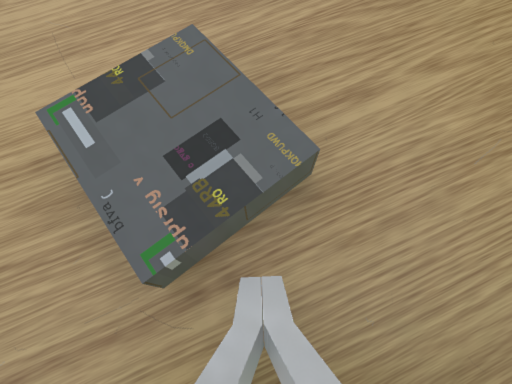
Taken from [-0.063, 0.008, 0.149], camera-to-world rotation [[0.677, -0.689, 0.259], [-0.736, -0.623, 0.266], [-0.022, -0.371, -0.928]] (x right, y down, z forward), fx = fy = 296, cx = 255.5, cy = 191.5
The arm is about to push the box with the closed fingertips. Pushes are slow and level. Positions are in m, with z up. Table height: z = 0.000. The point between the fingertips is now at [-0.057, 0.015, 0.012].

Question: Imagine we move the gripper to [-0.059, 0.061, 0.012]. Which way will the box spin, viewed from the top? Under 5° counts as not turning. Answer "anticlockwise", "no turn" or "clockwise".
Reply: clockwise

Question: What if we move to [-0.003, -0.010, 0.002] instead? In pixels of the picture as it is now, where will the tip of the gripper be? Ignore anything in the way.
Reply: [371, 241]

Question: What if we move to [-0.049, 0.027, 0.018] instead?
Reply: [251, 253]
